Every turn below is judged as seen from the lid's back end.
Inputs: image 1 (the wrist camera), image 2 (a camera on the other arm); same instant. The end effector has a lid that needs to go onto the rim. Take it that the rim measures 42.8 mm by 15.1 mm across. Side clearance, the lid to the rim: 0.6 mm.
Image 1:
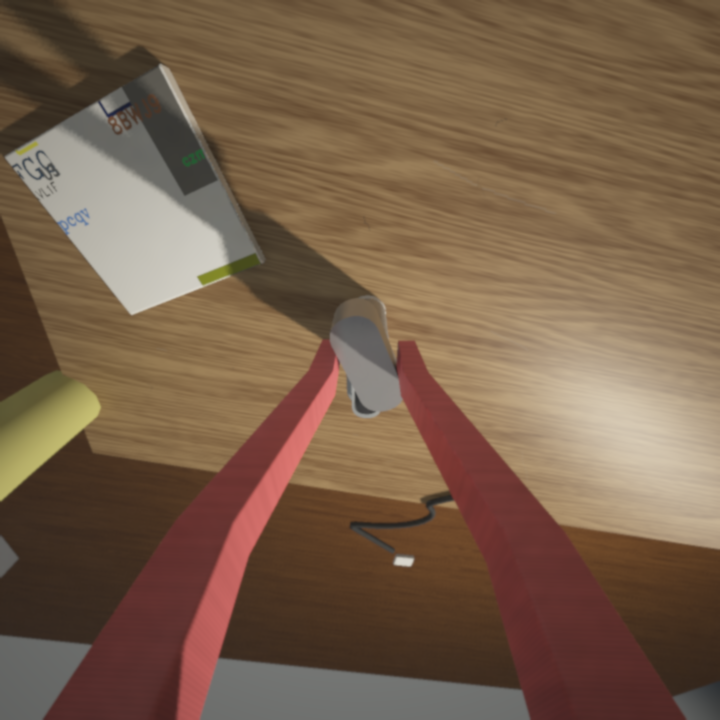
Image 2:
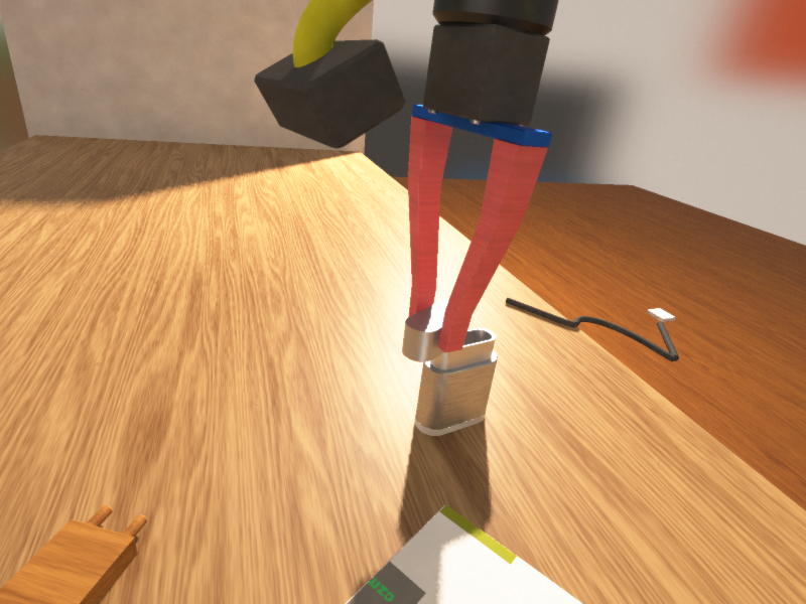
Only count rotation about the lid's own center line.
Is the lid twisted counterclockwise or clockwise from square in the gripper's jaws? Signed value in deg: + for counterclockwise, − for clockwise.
22
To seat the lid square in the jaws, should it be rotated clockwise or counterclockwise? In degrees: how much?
22° clockwise
